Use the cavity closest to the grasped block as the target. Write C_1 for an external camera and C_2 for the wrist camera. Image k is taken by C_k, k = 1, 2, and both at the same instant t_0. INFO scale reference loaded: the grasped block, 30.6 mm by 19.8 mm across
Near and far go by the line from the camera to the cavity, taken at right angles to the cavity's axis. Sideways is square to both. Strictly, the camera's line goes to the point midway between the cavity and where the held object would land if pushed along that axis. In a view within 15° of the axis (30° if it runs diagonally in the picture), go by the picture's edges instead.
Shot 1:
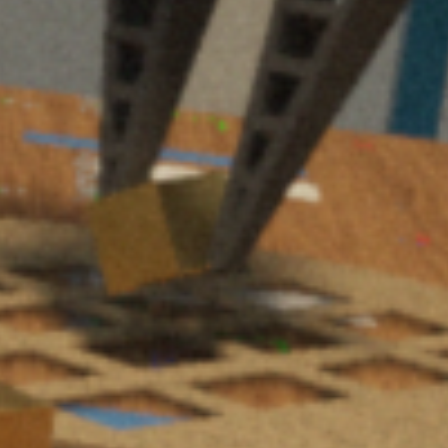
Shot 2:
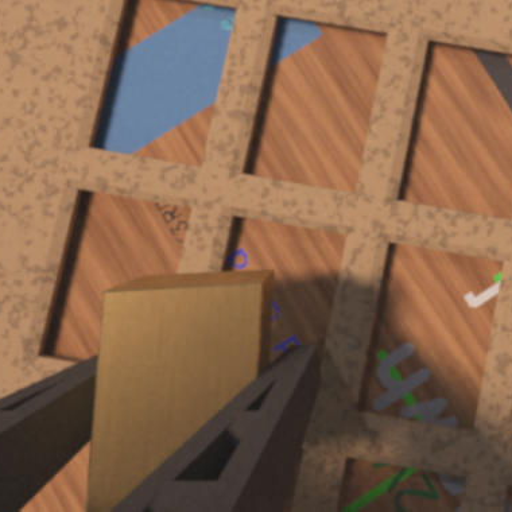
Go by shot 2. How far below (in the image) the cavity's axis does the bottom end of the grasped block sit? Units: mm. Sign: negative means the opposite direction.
4.3
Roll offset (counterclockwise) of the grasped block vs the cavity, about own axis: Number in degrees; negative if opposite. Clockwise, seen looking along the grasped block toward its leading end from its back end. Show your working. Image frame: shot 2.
Across its leading end, its midline runs from [139, 363] to [270, 350]
Matched to the cavity, that would run from [141, 354] to [268, 359]
So it's rolled about 10° counterclockwise
Answer: 10
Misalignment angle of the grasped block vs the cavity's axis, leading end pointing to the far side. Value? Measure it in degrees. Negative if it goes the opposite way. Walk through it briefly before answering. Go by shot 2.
Leading end at [207, 356]
20 mm back along its center line: [182, 388]
If it were straight, that would be at [112, 397]
The difference has a component of 57.3 px to the near side
At about 6.91 px/mm, that's 57.3 / 6.91 = 8.3 mm
Its back end leans asin(8.3 / 20) = 25° that way, so its leading end points to the far side
Answer: 25
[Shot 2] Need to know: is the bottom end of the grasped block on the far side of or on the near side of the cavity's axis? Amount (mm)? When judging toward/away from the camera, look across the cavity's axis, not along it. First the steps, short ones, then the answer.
Shot 2: leading end at [207, 356], cavity at [269, 309]
Shot 1: leading end at [179, 277], cavity at [152, 348]
Let g be the gap along the axis, d the offset away from shot 2's camera, and s the offset downward in shot 2
s ≈ 4.3 mm
In shot 2 it looks 11.1 mm out along the axis: 0.52 g + 0.85 d - 0.02 s = 11.1
In shot 1 it looks 16.8 mm out along the axis: 0.98 g - 0.03 d + 0.21 s = 16.8
Solving: g = 16.3 mm, d = 3.2 mm
Answer: 3.2 mm to the far side
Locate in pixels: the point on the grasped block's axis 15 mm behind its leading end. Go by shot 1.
[162, 213]
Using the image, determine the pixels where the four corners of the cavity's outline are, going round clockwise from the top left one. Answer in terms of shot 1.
[58, 340], [163, 329], [244, 355], [141, 367]
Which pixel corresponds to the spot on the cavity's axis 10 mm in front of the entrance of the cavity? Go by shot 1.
[158, 305]
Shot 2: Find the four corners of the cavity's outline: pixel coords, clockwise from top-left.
[229, 215], [345, 235], [310, 406], [191, 385]
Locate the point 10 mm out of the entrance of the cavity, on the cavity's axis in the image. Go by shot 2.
[239, 320]
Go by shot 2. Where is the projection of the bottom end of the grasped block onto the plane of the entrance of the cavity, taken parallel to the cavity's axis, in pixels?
[261, 334]
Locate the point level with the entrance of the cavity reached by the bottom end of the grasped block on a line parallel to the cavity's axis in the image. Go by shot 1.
[169, 347]
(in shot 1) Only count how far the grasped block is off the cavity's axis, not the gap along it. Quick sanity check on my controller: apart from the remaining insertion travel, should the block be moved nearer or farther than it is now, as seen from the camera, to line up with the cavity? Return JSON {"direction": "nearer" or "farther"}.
{"direction": "nearer"}
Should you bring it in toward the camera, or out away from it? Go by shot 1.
In toward the camera
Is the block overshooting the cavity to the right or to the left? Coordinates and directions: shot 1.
right
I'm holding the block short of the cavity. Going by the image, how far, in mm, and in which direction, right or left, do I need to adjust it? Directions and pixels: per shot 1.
3.8 mm, left
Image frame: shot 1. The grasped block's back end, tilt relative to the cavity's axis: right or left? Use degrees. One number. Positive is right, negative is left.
-23
